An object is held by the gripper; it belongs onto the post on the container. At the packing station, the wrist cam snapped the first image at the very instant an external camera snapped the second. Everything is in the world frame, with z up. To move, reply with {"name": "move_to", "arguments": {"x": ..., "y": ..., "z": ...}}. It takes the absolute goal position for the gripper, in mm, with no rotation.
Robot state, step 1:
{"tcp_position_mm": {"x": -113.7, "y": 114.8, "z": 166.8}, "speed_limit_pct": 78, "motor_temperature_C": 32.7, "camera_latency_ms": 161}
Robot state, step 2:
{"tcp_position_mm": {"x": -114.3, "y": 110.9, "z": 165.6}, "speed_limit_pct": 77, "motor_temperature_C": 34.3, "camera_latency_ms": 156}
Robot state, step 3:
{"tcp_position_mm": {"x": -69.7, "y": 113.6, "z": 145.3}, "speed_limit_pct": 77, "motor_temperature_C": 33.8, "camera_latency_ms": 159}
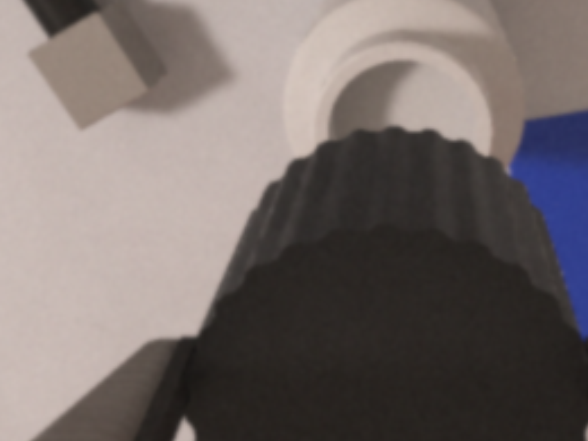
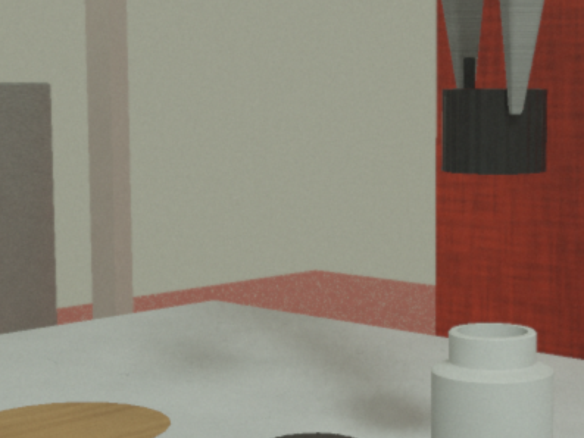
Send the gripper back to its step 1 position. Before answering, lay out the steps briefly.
Now at {"x": -69.7, "y": 113.6, "z": 145.3}
Move by {"x": -44.0, "y": 1.2, "z": 21.5}
x: -69.7 - 44.0 = -113.7
y: 113.6 + 1.2 = 114.8
z: 145.3 + 21.5 = 166.8
Final answer: {"name": "move_to", "arguments": {"x": -113.7, "y": 114.8, "z": 166.8}}
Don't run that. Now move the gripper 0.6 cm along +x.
{"name": "move_to", "arguments": {"x": -63.7, "y": 113.6, "z": 145.3}}
